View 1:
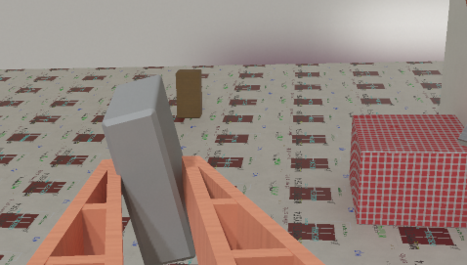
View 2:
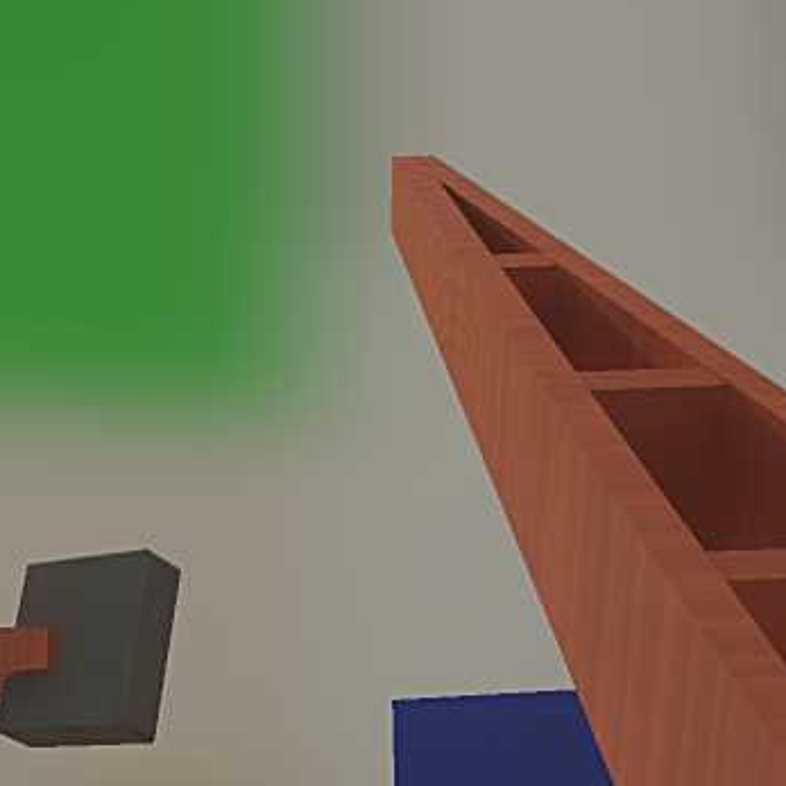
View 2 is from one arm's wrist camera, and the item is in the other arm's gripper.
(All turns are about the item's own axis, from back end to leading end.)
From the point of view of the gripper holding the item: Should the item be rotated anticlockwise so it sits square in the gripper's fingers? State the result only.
no

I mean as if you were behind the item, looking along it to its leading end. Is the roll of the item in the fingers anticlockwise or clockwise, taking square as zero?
anticlockwise

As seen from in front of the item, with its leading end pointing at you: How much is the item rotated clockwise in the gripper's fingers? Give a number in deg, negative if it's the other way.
14
